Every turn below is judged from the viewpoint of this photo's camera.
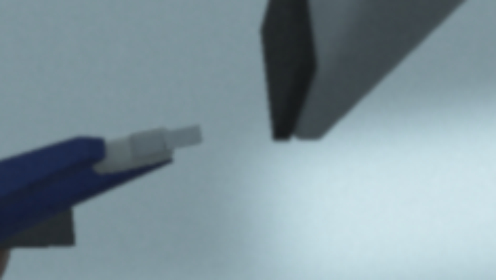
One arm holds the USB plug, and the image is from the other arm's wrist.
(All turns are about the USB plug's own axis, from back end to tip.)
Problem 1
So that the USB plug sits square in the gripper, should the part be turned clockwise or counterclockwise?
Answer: Clockwise
